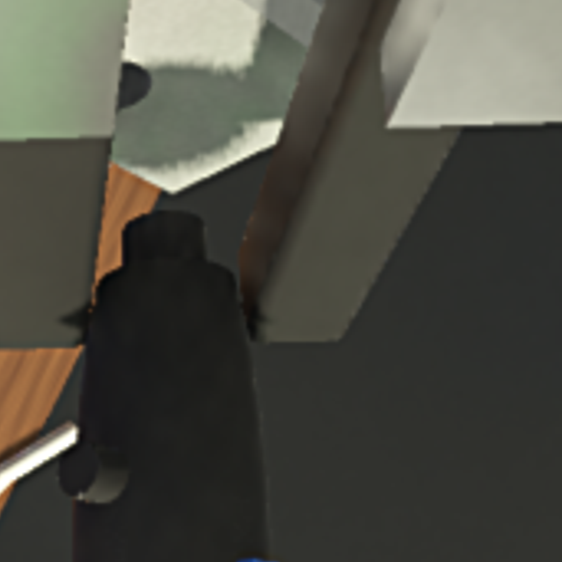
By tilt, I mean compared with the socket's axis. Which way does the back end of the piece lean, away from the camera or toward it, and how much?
Away from the camera, 4 degrees.
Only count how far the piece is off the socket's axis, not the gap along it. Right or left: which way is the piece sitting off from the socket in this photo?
right
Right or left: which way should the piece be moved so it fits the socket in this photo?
left
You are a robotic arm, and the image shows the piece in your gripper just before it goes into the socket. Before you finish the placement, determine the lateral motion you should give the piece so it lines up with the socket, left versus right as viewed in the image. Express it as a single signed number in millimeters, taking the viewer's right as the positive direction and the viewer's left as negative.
-4 mm
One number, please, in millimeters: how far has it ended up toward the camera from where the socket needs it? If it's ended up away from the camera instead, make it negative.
-4 mm
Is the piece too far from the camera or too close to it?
Too far from the camera, by 4 mm.
